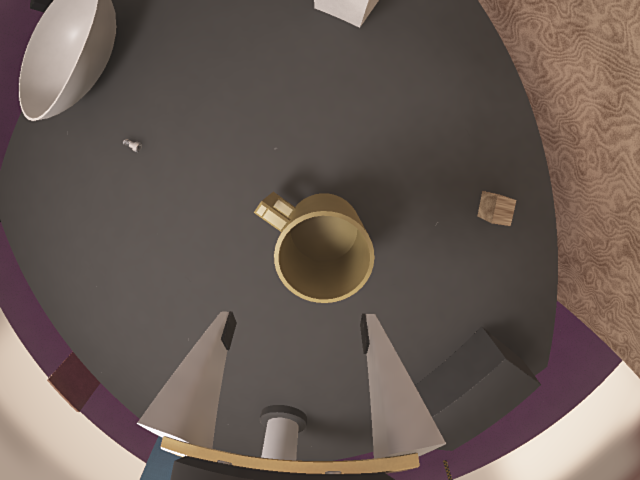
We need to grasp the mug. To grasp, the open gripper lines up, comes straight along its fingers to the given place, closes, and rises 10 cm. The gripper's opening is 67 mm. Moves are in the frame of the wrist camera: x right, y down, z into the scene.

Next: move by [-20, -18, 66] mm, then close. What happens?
The fingers miss it, and close on air.

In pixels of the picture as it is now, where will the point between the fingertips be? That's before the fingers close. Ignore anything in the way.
[277, 270]

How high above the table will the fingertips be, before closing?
93 mm
